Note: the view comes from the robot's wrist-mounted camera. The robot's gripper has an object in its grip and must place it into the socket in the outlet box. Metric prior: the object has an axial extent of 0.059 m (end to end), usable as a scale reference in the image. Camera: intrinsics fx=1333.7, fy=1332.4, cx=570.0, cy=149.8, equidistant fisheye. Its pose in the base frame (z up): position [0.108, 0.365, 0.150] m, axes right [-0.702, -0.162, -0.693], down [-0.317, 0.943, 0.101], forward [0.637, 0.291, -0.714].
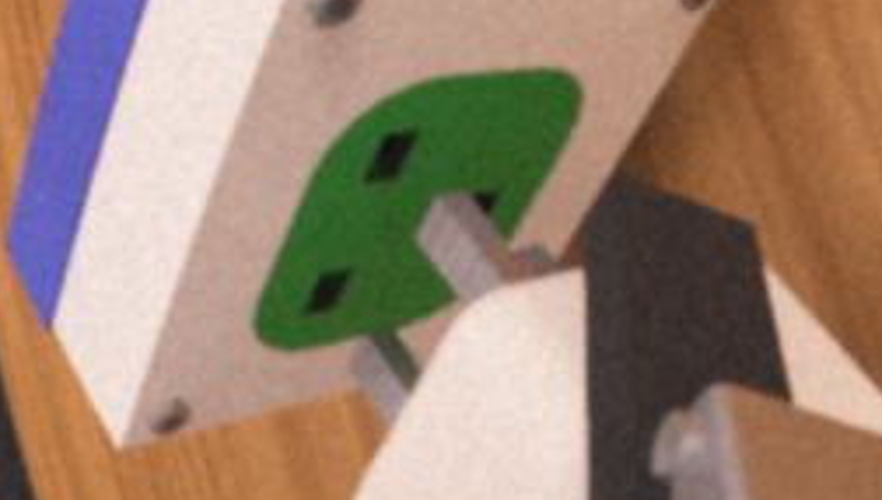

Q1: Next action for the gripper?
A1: It's lined up and straight, so guide it straight in.
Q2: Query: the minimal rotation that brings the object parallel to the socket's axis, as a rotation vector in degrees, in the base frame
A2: [0, 0, 0]
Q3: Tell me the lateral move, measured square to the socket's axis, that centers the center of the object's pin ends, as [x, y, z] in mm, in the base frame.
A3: [0.0, 0.1, 0.5]
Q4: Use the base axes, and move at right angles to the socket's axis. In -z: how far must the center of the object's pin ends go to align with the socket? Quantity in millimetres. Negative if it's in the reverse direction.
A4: 0
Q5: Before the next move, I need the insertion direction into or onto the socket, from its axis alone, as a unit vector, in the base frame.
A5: [0.92, -0.40, 0.00]
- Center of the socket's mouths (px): (420, 216)
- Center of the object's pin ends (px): (464, 267)
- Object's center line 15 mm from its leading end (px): (537, 362)
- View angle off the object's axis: 63 degrees
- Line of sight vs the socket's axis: 60 degrees
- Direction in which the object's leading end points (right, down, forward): [-0.58, -0.67, 0.47]
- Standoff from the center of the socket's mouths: 9 mm
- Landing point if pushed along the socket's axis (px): (424, 215)
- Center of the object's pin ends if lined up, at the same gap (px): (460, 268)
